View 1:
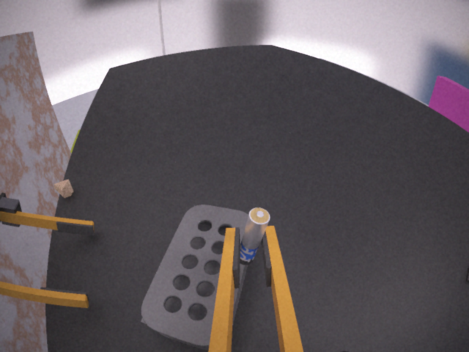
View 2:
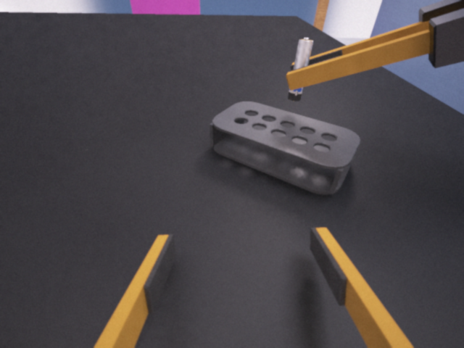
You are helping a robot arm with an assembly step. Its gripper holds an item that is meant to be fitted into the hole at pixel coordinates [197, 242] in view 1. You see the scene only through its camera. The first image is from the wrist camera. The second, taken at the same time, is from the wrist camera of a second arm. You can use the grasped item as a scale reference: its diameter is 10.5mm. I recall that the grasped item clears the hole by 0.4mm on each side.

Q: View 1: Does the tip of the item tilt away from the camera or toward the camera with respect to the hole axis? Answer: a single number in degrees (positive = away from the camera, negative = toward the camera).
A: 1.9
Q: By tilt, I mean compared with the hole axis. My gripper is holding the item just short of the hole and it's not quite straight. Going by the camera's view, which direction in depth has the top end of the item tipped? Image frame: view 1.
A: Toward the camera
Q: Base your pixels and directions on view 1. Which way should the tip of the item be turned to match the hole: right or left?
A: Right
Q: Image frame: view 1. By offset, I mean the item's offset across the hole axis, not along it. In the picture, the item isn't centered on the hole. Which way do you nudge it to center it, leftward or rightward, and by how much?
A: Leftward, 30.3 mm
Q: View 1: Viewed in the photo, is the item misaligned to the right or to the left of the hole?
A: Right
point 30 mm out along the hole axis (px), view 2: (263, 88)
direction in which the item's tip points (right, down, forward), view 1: [-0.15, 0.75, 0.64]
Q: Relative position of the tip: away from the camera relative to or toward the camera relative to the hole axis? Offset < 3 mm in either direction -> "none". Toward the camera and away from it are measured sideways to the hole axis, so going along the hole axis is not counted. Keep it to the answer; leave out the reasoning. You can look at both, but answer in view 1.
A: toward
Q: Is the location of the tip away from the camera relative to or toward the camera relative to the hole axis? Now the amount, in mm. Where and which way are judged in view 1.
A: toward, 25.1 mm
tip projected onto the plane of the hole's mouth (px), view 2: (291, 112)
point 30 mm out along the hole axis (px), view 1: (190, 216)
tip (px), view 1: (244, 258)
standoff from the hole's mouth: 11.3 mm
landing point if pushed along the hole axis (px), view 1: (244, 266)
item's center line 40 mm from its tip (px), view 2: (305, 46)
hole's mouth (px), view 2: (259, 126)
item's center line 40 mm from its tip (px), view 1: (258, 220)
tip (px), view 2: (293, 99)
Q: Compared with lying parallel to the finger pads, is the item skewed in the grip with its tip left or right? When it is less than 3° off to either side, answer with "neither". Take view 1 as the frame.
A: left
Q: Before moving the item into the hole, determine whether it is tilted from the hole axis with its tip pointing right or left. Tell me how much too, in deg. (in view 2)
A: left, 1.6°
